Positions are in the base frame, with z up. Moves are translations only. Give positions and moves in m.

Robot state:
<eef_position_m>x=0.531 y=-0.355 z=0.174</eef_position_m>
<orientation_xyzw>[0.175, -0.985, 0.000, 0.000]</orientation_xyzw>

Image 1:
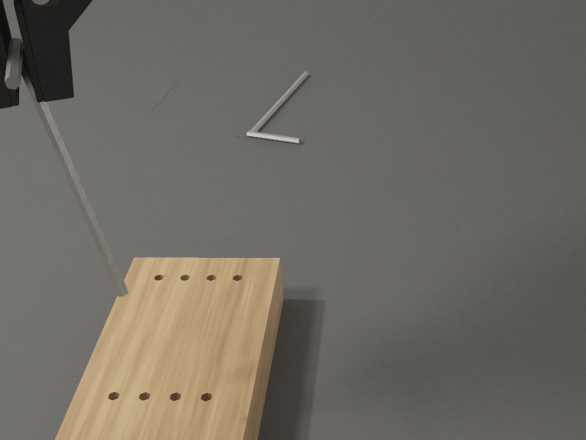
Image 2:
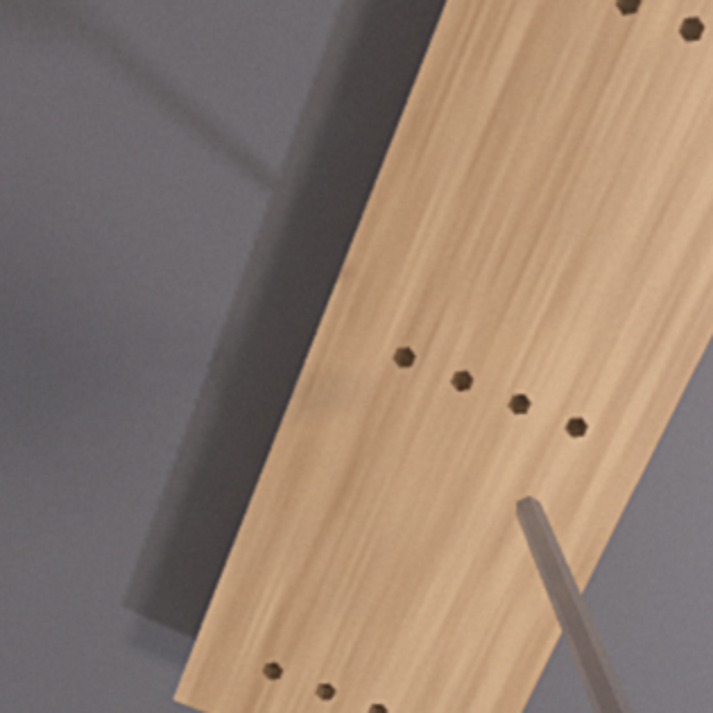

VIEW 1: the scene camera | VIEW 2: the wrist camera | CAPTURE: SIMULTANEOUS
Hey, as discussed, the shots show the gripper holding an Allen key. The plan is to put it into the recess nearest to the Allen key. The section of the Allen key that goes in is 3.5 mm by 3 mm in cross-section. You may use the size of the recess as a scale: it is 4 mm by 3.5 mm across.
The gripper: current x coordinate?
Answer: 0.531 m
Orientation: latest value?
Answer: [0.175, -0.985, 0.000, 0.000]
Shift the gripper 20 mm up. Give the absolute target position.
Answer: x=0.531 y=-0.355 z=0.194
